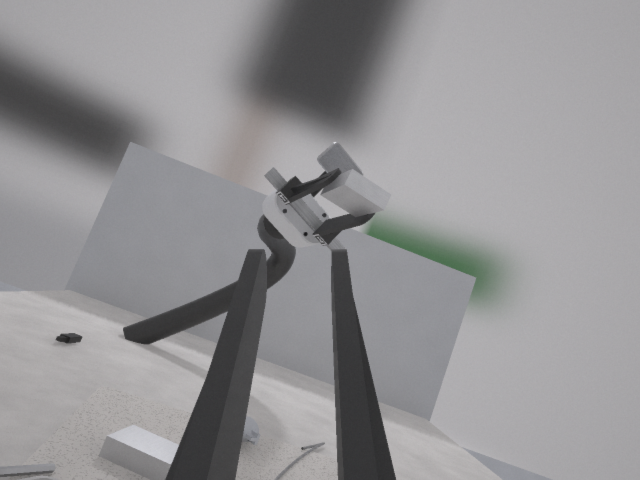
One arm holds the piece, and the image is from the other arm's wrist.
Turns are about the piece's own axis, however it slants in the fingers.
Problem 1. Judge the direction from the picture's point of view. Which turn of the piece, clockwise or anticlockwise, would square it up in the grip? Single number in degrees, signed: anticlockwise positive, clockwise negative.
-18

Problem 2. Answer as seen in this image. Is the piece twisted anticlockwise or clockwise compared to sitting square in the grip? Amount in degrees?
18° anticlockwise

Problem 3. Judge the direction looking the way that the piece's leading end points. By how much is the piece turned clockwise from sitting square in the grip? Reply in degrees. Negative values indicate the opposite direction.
+18

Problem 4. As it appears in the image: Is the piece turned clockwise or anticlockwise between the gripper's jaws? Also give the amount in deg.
18° anticlockwise
